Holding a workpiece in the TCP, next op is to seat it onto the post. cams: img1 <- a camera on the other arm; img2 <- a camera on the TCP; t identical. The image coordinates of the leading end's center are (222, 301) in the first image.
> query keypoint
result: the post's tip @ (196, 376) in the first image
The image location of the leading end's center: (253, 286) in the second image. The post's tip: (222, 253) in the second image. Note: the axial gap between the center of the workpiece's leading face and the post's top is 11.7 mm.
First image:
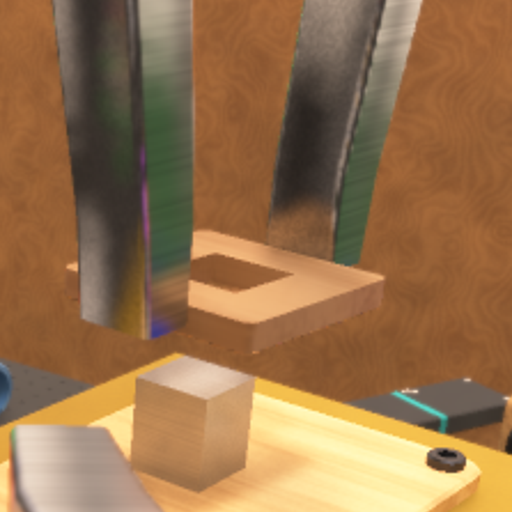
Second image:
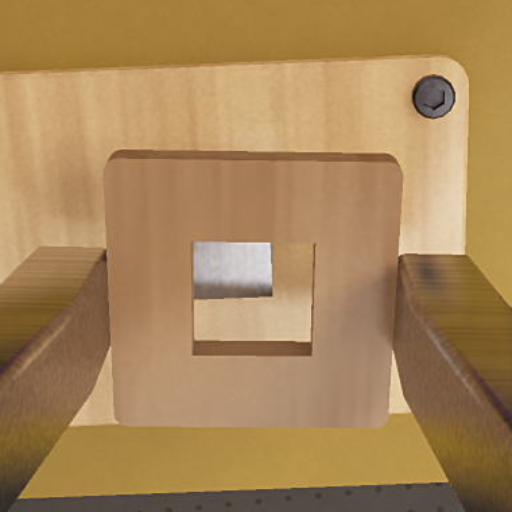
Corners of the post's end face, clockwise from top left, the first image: (136, 376), (185, 355), (255, 377), (207, 399)
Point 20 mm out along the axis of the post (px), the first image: (207, 255)
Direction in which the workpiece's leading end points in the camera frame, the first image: [-0.03, 0.91, 0.42]
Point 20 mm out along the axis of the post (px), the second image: (214, 308)
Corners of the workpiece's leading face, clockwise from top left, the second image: (107, 148), (399, 152), (383, 411), (118, 409)
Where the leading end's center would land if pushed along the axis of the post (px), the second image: (254, 256)
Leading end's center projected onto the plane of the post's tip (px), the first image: (215, 370)
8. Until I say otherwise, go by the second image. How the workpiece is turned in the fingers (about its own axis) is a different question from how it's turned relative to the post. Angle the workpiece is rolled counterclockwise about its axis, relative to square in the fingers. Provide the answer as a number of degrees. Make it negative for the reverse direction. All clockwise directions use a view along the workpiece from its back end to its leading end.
0
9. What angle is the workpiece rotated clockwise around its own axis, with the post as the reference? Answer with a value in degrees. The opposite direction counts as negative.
+3
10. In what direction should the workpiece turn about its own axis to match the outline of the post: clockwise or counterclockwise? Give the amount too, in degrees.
3° counterclockwise
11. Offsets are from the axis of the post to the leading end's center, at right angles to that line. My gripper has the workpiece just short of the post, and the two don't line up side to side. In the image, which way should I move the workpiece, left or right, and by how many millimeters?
Left, 4.6 mm
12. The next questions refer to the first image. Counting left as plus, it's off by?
-2.9 mm
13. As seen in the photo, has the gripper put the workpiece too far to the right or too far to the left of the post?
It has put it too far to the right.
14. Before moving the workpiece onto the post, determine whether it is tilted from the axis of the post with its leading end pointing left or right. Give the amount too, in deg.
0°
